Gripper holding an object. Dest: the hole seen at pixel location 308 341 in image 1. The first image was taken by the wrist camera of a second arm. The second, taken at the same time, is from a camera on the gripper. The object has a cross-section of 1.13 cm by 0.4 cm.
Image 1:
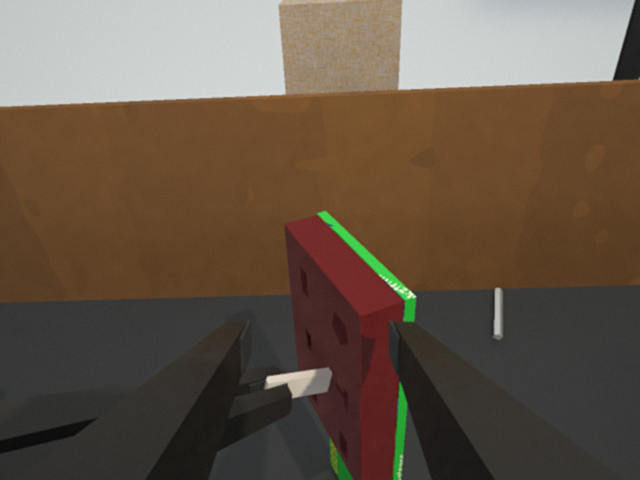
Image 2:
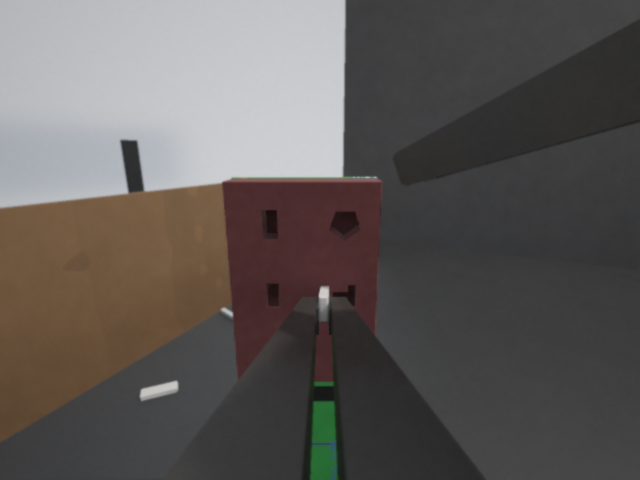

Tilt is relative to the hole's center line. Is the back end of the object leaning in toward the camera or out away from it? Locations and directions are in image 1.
toward
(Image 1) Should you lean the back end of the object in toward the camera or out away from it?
away
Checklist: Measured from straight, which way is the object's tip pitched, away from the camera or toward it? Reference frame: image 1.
The tip is pitched 11° away from the camera.
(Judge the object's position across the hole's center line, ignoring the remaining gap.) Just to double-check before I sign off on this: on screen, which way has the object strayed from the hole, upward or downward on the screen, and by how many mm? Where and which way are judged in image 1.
Downward, 20.4 mm
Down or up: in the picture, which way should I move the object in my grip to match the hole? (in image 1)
up
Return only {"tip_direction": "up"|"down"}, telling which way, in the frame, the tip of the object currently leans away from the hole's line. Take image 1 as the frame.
{"tip_direction": "down"}
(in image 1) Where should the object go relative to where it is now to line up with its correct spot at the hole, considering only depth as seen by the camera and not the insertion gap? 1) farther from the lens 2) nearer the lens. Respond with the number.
1
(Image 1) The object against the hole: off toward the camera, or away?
toward the camera
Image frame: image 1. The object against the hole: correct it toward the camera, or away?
away
